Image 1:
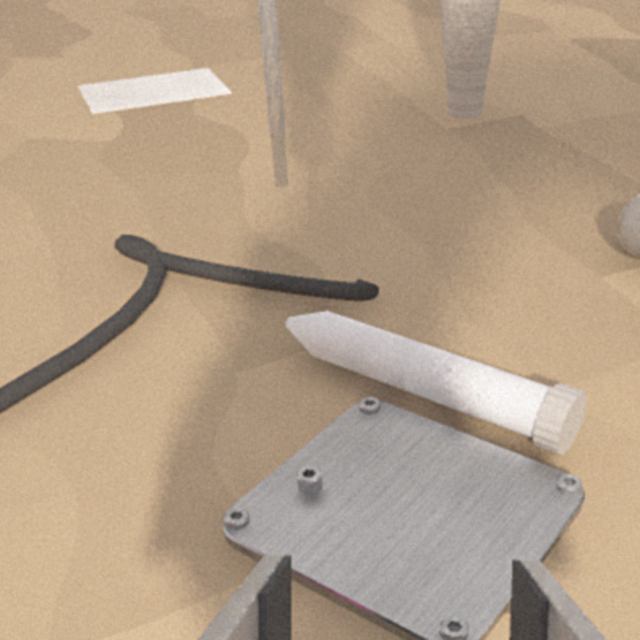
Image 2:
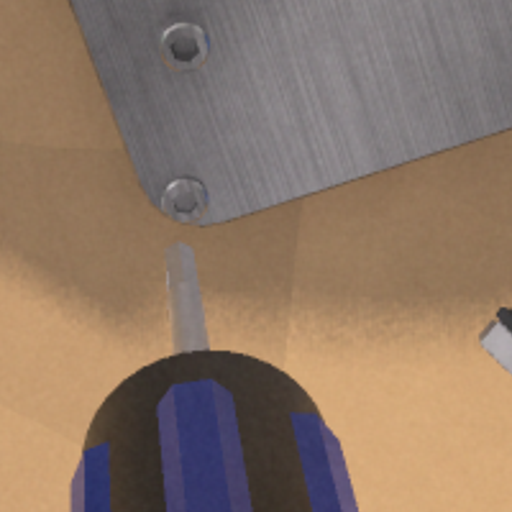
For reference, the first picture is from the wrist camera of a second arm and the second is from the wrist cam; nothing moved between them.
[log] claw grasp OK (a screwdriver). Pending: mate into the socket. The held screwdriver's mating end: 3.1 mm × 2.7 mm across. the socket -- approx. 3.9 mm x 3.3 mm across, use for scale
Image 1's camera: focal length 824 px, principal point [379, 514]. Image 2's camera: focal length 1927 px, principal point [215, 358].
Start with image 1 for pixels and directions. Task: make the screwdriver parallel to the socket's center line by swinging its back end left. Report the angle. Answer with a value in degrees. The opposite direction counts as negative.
1.1

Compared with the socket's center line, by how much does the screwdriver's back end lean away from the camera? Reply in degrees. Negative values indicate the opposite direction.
-3.1

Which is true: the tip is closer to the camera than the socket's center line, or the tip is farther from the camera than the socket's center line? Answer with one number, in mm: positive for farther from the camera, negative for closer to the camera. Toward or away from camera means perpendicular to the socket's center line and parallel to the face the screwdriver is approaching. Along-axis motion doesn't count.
0.4
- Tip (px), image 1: [281, 184]
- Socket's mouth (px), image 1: [309, 473]
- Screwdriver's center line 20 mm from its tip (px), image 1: [273, 76]
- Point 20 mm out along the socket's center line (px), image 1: [302, 410]
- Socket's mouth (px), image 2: [184, 48]
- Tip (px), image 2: [178, 255]
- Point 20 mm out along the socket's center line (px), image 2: [183, 92]
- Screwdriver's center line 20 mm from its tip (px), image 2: [190, 344]
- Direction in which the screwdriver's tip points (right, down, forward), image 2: [-0.07, -0.42, 0.91]
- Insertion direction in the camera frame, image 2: [-0.01, -0.41, 0.91]
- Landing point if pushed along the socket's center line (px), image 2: [183, 44]
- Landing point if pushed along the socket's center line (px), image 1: [310, 472]
